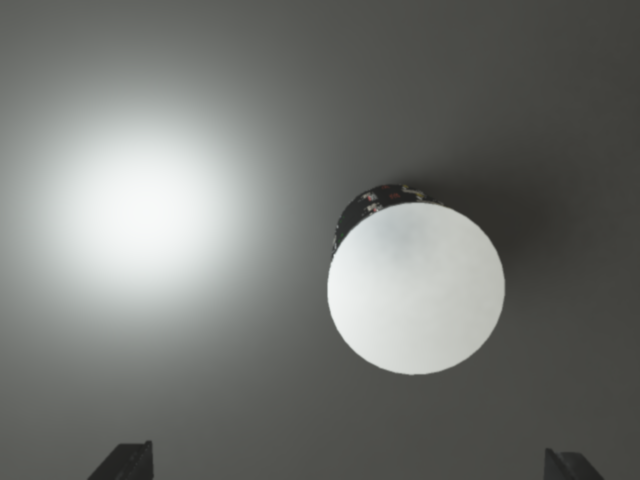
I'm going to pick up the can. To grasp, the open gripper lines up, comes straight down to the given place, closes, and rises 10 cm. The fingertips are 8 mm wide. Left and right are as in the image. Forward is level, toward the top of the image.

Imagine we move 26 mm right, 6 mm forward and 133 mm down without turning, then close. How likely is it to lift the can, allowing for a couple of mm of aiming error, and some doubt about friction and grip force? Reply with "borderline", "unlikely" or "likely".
likely

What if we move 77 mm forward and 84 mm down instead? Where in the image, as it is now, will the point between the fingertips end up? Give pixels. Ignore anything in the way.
[347, 86]

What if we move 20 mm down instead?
[345, 415]

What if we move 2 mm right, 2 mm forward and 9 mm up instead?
[358, 479]

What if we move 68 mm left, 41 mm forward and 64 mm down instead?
[111, 208]
